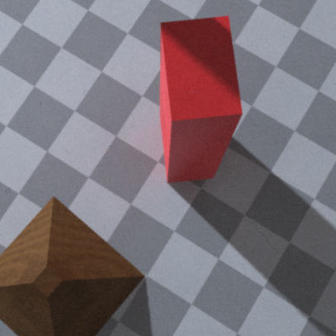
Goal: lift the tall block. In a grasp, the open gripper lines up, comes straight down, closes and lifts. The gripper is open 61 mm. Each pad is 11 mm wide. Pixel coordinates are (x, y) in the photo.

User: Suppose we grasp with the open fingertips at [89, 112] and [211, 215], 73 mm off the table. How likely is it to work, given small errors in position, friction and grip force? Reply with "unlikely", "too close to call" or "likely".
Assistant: unlikely
